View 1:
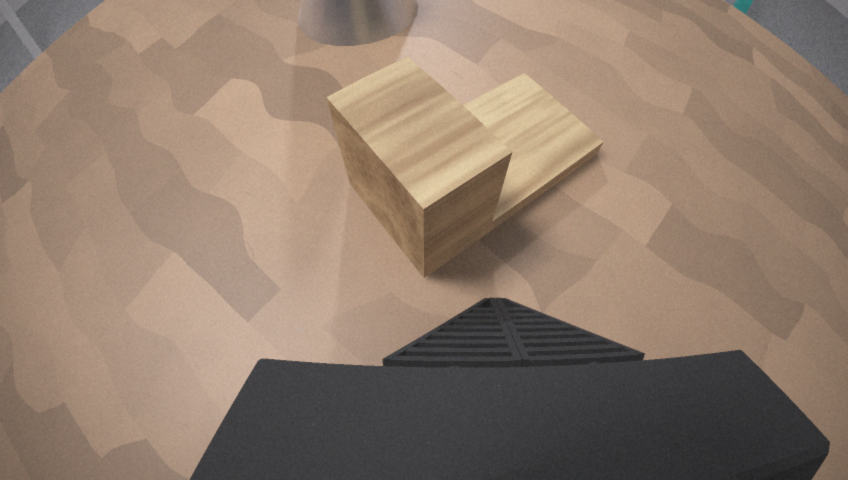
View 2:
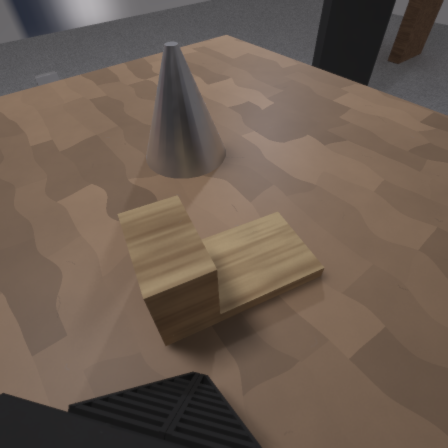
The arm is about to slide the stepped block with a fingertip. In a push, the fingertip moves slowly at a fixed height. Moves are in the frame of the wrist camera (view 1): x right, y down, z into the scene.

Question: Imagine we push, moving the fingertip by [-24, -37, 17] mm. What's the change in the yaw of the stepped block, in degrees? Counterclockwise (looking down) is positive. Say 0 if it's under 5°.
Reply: -17
